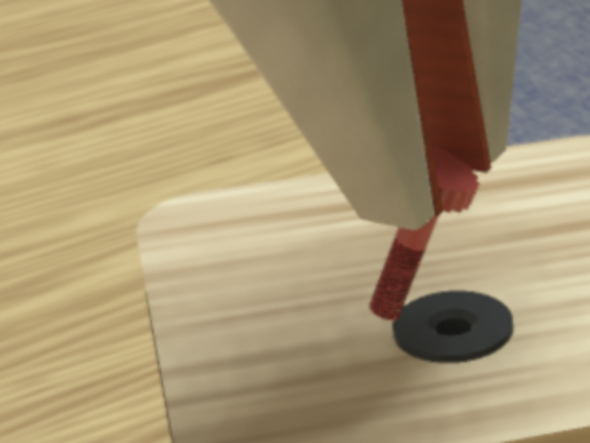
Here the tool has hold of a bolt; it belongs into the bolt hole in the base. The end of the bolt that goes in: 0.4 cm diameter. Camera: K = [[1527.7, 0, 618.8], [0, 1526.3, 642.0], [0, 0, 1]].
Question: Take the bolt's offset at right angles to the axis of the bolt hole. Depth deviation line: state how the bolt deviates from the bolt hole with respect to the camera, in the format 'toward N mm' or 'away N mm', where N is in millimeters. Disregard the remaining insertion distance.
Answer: toward 4.3 mm

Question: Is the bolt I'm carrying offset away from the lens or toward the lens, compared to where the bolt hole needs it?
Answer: It's offset toward the lens.

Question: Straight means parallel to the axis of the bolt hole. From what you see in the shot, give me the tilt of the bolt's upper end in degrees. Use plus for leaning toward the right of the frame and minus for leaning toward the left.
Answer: 24°

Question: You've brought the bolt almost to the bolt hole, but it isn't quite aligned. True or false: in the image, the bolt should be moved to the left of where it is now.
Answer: False

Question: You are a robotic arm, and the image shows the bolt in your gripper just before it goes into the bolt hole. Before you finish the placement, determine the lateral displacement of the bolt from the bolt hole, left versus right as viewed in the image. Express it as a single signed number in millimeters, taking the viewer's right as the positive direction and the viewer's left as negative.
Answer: -8.2 mm

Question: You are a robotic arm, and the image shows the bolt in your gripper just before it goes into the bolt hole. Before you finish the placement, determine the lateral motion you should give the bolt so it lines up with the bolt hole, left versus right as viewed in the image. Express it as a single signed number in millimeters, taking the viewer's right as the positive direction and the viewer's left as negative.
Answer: +8.2 mm
